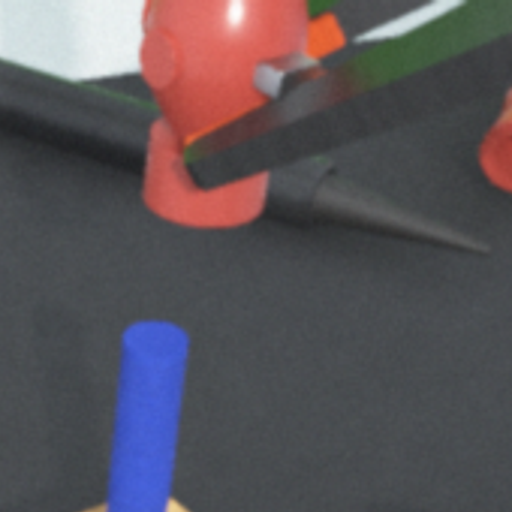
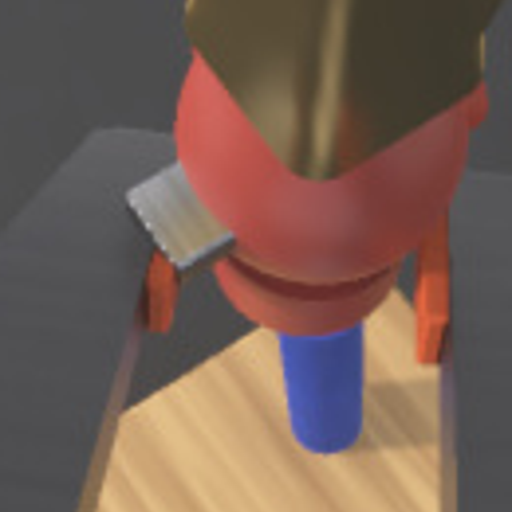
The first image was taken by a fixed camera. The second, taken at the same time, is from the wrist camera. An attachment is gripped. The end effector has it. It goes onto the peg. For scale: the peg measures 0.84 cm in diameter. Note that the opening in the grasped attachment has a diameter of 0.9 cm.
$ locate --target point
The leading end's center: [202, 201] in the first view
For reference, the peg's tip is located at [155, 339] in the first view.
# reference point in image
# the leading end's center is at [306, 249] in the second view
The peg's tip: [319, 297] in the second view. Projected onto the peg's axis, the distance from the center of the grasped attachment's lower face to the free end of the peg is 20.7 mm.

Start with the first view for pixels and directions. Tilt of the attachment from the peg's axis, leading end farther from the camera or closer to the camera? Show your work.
If it were straight, the attachment would be seen about 60° from end-on
It's seen about 64° from end-on
Its tail end leans 64 - 60 = 4° farther from the camera, so its leading end points closer to the camera
=> Closer
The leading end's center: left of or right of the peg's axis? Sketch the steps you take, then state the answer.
Leading end at [202, 201], peg at [155, 339]
Gap along the axis ≈ 20.7 mm
Pushed straight on, it lands at [185, 342]
Its miss has a component of 30.4 px right
Scale that way ≈ 7.79 px/mm
Offset = 30.4 / 7.79 = 3.9 mm
=> Right
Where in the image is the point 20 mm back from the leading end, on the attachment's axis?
[224, 44]
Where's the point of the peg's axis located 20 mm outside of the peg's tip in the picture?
[170, 203]
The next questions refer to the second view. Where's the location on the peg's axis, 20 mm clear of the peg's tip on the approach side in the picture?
[314, 208]
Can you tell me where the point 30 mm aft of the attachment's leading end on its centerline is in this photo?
[330, 66]
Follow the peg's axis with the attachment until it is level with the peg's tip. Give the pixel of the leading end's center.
[313, 337]
